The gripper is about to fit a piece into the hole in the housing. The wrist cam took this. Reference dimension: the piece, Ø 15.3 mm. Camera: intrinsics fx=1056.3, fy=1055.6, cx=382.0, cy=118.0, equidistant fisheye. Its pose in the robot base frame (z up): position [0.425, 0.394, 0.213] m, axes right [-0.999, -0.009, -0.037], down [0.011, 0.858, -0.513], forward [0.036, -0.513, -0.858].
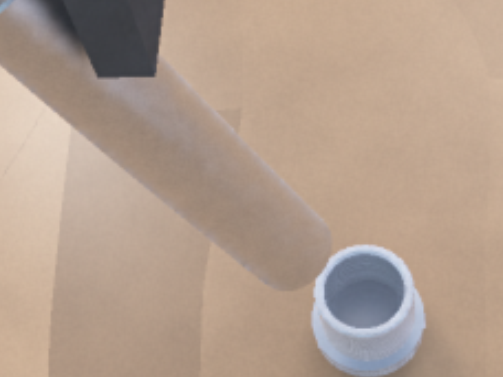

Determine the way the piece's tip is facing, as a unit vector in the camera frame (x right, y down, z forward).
[0.35, 0.48, 0.81]
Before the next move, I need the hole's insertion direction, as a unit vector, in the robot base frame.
[0.00, 0.00, -1.00]
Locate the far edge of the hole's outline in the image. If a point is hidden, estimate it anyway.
(355, 253)
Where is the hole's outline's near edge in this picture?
(372, 326)
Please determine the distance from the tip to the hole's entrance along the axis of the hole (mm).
21.2 mm
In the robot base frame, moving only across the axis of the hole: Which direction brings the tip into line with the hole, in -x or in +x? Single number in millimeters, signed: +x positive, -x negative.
-11.6
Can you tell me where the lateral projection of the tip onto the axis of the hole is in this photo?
(357, 245)
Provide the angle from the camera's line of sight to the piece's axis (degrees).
34.3°
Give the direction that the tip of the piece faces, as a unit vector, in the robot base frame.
[-0.32, -0.01, -0.95]
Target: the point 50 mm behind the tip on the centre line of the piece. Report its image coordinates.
(143, 115)
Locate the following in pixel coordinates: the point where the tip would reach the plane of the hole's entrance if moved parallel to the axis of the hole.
(305, 294)
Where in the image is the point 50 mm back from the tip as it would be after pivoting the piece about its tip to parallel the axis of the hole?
(252, 102)
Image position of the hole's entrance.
(364, 289)
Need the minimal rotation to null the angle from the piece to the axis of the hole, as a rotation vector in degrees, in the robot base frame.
[0, -18, 0]
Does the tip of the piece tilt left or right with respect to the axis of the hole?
right
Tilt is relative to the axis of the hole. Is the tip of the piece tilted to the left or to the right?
The tip is tilted to the right.
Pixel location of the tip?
(292, 250)
